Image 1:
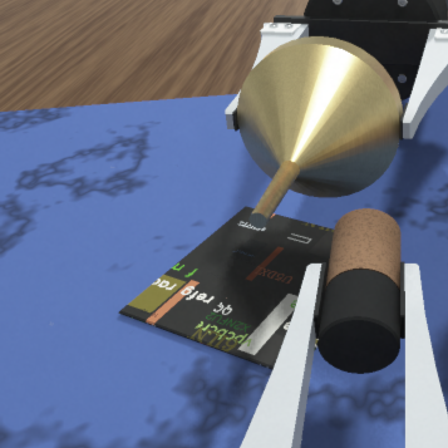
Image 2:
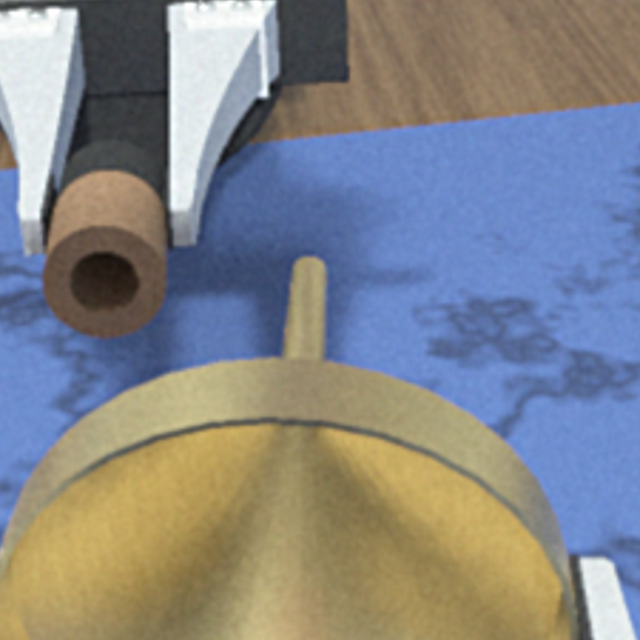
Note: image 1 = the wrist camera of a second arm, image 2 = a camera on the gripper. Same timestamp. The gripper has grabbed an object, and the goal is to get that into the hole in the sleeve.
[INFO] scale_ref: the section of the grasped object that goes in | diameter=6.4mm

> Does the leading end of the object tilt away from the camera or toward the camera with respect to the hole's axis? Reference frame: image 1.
Toward
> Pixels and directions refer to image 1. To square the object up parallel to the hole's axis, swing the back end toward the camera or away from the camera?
Toward
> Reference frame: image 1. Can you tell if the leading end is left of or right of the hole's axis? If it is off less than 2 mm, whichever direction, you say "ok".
Left
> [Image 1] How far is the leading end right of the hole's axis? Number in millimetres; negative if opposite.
-30.3
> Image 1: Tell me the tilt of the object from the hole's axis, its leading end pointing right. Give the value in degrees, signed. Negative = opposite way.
-8
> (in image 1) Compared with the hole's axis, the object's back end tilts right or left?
Right
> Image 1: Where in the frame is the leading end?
(258, 220)
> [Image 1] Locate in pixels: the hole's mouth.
(367, 235)
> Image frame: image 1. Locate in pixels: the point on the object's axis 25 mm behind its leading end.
(283, 179)
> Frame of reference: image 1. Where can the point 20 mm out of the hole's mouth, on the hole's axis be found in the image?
(370, 193)
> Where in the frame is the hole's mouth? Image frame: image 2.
(104, 282)
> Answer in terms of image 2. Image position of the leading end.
(309, 271)
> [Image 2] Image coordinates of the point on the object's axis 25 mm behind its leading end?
(303, 365)
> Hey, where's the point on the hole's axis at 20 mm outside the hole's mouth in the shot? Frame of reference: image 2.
(98, 341)
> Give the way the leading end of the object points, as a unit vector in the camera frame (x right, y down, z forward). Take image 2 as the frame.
[0.00, -0.55, 0.84]
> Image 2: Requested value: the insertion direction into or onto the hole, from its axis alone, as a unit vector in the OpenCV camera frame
[-0.12, -0.44, 0.89]
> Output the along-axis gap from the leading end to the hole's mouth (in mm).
4.7
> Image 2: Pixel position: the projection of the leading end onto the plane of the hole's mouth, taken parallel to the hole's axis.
(307, 259)
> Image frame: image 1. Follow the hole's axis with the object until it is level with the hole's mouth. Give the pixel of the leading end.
(254, 231)
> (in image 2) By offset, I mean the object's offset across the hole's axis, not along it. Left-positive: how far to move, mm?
30.6 mm
